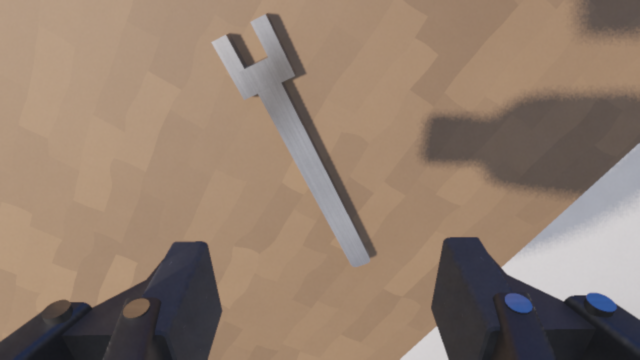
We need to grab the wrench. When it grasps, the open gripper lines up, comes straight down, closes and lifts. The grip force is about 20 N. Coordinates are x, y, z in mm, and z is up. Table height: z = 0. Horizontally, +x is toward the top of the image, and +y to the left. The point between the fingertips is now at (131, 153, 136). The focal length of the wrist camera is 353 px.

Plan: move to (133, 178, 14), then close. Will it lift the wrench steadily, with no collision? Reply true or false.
false

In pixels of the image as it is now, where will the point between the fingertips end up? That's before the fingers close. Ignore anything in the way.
(277, 117)

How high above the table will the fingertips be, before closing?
14 mm

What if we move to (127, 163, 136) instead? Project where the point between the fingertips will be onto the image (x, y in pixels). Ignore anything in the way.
(287, 287)
